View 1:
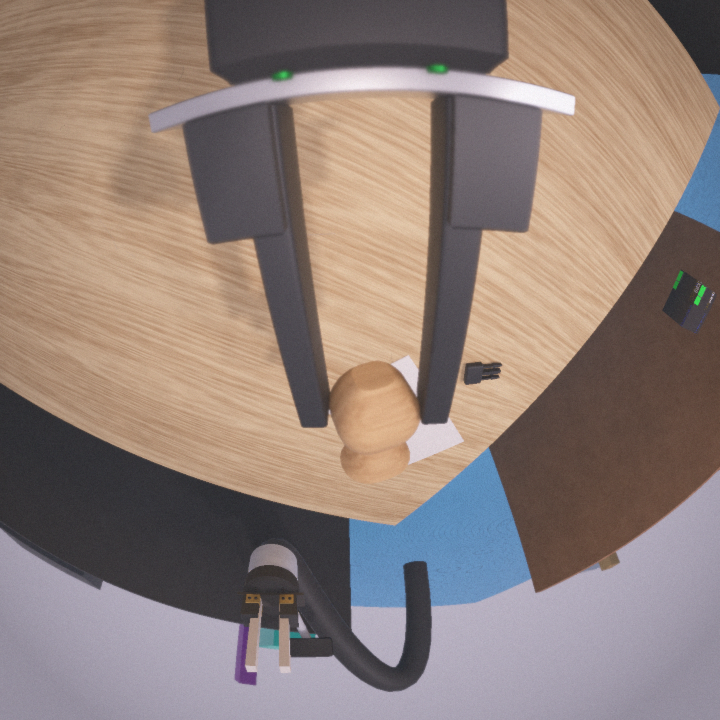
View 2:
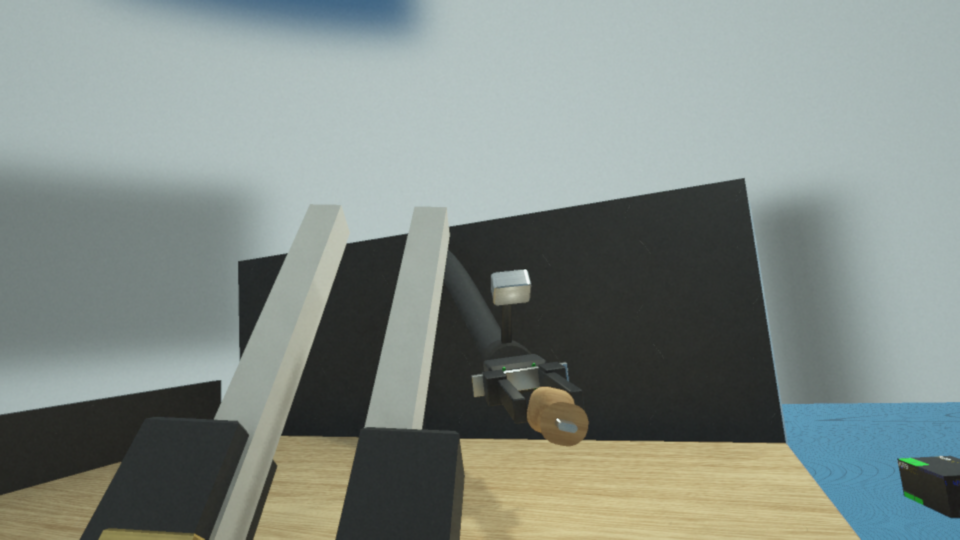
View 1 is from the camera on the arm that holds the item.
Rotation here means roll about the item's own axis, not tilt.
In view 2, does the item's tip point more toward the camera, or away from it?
Toward

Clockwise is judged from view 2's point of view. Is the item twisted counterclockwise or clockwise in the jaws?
Clockwise
